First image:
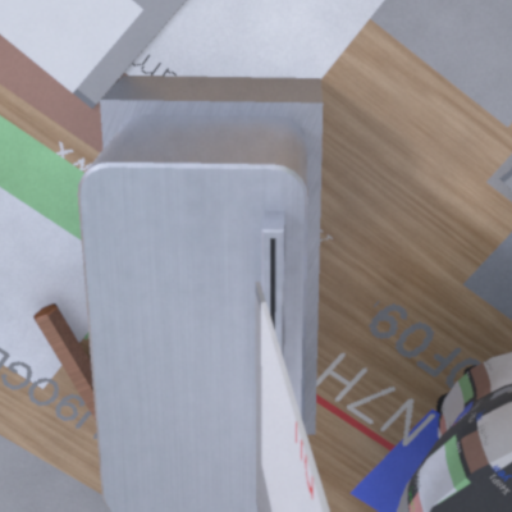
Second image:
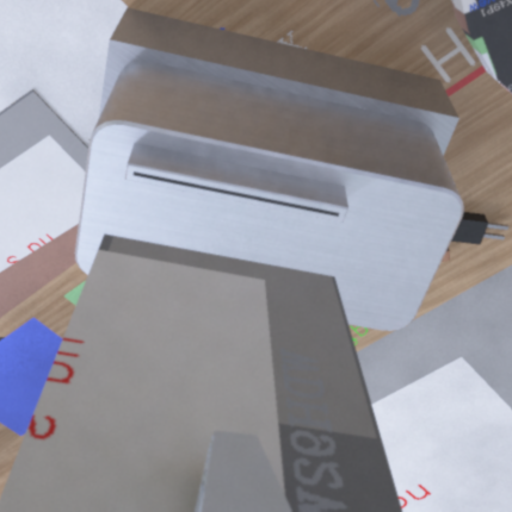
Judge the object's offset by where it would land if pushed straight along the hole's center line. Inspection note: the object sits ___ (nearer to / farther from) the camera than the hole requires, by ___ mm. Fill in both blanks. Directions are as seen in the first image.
Nearer to, 2 mm
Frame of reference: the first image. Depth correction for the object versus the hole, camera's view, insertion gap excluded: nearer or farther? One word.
farther
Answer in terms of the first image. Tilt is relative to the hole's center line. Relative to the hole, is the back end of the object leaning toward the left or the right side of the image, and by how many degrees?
Toward the right side, 11.8 degrees
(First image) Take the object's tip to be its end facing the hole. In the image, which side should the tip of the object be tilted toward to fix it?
Right
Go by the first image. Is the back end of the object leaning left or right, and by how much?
Right, 11.8°
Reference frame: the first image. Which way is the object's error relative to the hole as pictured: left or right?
Left
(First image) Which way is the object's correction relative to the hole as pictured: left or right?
Right
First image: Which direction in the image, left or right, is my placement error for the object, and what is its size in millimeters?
Left, 2 mm
